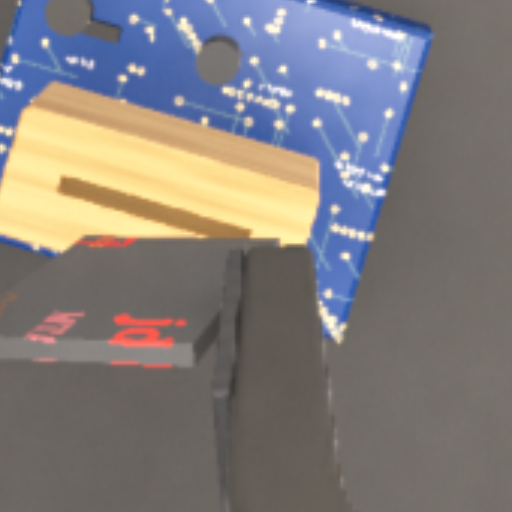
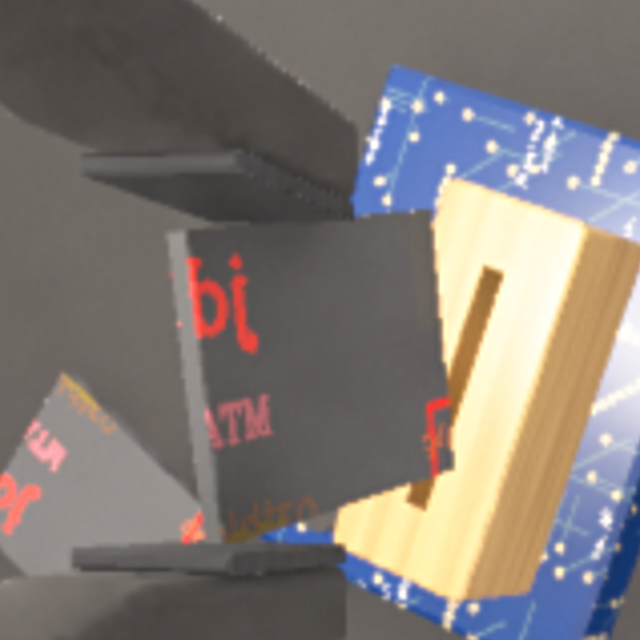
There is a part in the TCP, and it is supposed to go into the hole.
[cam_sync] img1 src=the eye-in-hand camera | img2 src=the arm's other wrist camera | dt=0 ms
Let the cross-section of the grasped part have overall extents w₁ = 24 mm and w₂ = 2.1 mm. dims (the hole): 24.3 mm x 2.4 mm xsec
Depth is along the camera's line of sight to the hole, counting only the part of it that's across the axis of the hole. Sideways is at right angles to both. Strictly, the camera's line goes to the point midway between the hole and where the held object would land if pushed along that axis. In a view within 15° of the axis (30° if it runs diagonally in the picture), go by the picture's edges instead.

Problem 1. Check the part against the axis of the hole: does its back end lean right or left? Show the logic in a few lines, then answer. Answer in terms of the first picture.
Leading end at [181, 245]
30 mm back along its center line: [76, 343]
If it were straight, that would be at [143, 362]
The difference has a component of 69.6 px left
At about 10.74 px/mm, that's 69.6 / 10.74 = 6.5 mm
Its back end leans asin(6.5 / 30) = 13° that way, so its leading end points right
Answer: left

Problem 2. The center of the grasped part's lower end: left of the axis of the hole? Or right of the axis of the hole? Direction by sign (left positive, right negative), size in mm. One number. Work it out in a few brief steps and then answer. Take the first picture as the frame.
Leading end at [181, 245], hole at [153, 212]
Gap along the axis ≈ 6.6 mm
Pushed straight in, it lands at [187, 225]
Its miss has a component of 36.4 px right
Scale that way ≈ 8.13 px/mm
Offset = 36.4 / 8.13 = 4.5 mm
Answer: -4.5

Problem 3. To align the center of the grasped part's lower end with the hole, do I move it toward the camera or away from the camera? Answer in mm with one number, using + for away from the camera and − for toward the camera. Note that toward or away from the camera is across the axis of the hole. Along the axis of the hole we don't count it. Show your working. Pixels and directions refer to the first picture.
The first picture: leading end at [181, 245], hole at [153, 212]
The second picture: leading end at [435, 340], hole at [453, 389]
Let g be the gap along the axis, d the offset away from the first picture's camera, and s the offset to the right in the first picture
s ≈ 4.5 mm
In the first picture it looks 2.3 mm out along the axis: 0.34 g + 0.94 d - 0.04 s = 2.3
In the second picture it looks 2.2 mm out along the axis: 0.51 g - 0.82 d - 0.24 s = 2.2
Solving: g = 6.7 mm, d = 0.2 mm
Answer: -0.2

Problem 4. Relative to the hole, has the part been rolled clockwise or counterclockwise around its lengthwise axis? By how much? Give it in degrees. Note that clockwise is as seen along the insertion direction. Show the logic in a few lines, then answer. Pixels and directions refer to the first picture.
Across its leading end, its midline runs from [181, 236] to [181, 254]
Matched to the hole, that would run from [183, 236] to [178, 253]
So it's rolled about 20° counterclockwise
Answer: counterclockwise, 20°

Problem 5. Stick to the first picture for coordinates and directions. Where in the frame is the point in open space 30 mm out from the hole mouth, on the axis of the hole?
[111, 314]

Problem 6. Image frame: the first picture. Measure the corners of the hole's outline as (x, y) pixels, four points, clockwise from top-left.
[61, 174], [251, 230], [245, 249], [56, 193]

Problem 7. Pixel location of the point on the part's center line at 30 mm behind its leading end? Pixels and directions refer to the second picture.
[212, 388]

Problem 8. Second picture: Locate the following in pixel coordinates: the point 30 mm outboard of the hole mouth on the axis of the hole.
[260, 365]

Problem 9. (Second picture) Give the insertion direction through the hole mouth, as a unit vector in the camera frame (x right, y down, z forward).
[0.43, 0.02, 0.90]

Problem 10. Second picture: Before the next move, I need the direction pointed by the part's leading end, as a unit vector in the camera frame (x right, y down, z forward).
[0.48, -0.19, 0.86]

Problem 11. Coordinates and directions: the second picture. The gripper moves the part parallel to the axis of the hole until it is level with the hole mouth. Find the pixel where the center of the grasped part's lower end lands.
[471, 347]

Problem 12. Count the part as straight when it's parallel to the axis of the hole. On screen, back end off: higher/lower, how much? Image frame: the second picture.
Lower, 12°

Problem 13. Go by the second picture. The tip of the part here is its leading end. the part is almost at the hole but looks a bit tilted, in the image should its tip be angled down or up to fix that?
its tip should be angled down.

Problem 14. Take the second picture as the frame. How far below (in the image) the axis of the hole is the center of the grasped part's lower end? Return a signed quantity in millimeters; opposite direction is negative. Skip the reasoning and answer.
-4.3
